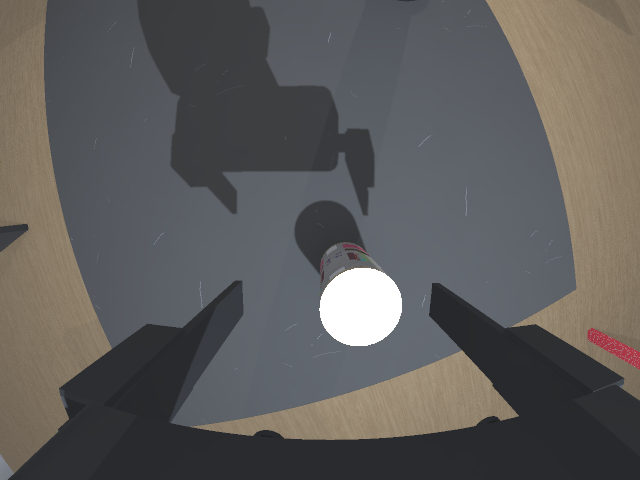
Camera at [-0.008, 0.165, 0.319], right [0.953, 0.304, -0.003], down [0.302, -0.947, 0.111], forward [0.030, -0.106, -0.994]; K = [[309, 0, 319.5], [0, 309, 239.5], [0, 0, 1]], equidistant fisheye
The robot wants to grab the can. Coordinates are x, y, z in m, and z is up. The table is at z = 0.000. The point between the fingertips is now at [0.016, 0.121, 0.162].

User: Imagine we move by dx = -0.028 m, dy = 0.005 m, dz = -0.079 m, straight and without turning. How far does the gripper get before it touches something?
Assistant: About 0.033 m

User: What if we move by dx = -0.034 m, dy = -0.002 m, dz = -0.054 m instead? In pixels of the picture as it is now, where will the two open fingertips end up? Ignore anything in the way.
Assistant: [216, 262] and [359, 266]

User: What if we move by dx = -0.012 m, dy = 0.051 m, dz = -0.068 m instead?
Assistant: [269, 200] and [407, 203]
